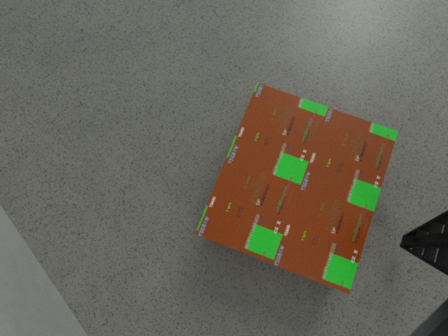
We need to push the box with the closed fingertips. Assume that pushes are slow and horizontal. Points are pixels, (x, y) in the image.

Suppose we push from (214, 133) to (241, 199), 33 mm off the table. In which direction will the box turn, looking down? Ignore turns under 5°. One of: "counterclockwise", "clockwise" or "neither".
counterclockwise
